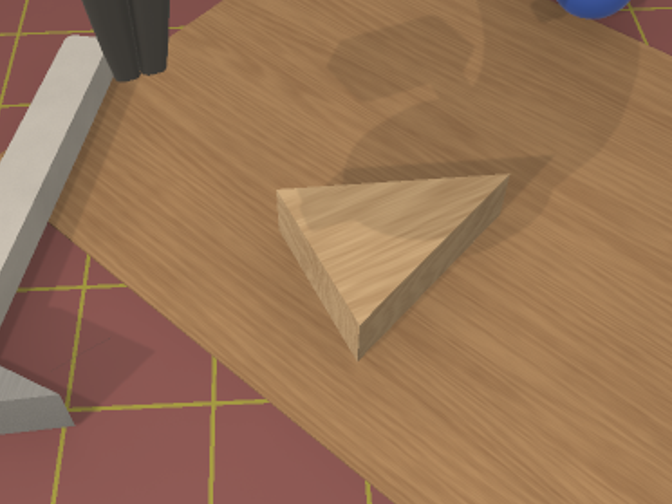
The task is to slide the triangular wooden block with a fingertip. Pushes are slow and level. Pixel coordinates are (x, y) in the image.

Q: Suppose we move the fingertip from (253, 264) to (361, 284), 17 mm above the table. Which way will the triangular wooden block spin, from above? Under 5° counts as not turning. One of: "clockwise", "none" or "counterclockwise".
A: counterclockwise
